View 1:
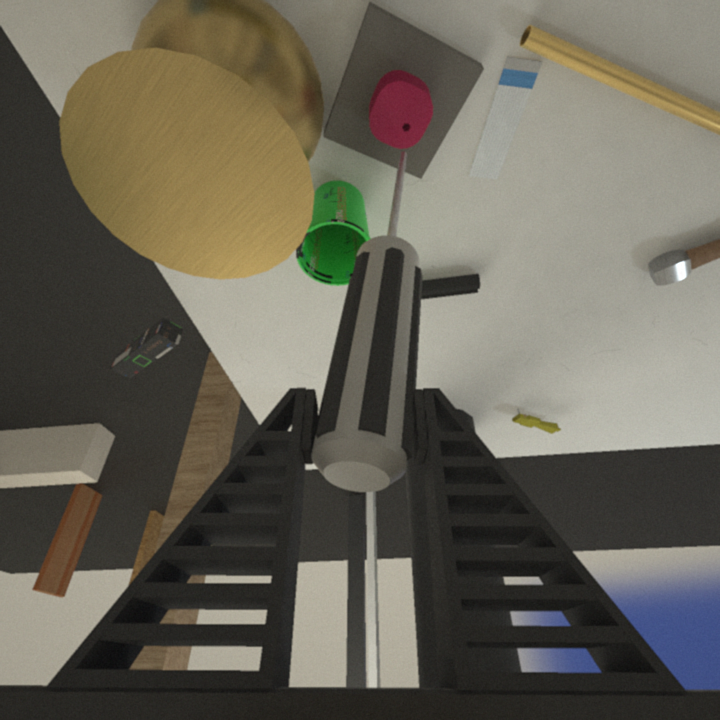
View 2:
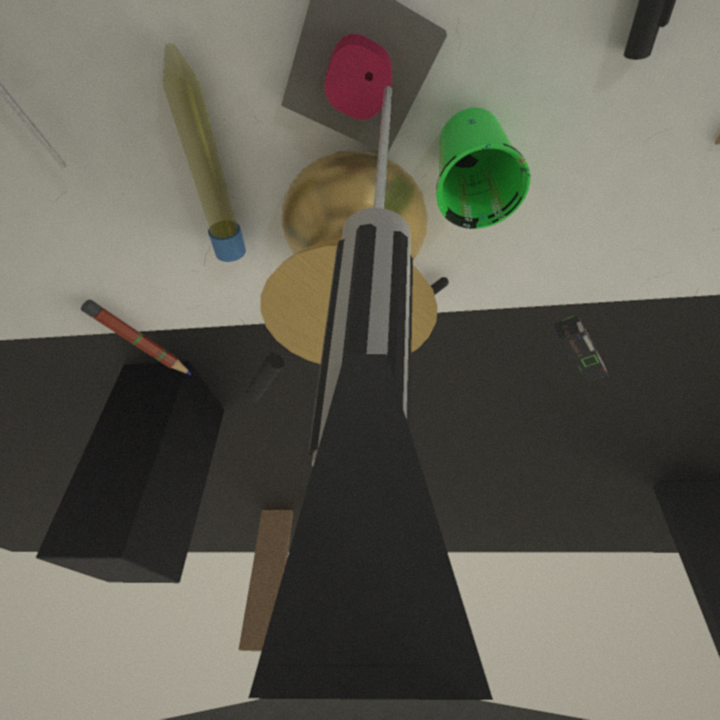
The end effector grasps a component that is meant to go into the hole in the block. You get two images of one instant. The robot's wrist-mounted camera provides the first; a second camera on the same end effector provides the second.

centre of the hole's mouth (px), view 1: (406, 127)
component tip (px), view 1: (403, 154)
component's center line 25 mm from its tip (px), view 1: (399, 183)
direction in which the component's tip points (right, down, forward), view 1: [0.13, -0.75, 0.65]
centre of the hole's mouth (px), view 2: (368, 77)
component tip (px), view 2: (387, 89)
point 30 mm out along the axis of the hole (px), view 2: (367, 112)
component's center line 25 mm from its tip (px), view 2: (384, 130)
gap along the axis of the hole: 0.81 cm
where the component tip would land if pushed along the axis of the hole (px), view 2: (387, 81)
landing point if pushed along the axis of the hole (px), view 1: (402, 145)

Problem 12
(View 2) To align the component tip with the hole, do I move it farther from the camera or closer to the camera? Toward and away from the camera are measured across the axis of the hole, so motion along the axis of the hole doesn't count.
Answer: closer

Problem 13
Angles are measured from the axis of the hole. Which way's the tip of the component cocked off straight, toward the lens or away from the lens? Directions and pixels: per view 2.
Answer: Toward

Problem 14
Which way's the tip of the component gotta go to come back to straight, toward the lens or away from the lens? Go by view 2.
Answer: Away

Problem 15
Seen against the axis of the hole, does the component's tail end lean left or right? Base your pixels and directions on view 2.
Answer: left

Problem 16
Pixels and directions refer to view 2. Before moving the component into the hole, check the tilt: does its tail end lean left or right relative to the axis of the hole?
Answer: left

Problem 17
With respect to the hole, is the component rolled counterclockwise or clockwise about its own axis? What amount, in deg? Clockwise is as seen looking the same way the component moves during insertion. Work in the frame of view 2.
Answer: Unclear from this view: probably between 14 degrees clockwise and 15 degrees counterclockwise. I'd look again from closer, or from another side.

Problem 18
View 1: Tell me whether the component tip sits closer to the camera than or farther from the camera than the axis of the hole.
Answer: farther

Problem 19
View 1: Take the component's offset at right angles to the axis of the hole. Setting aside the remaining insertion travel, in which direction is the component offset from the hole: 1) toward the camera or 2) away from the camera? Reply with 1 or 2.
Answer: 2

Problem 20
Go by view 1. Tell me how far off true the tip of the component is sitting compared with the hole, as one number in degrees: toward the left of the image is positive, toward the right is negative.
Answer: -7°
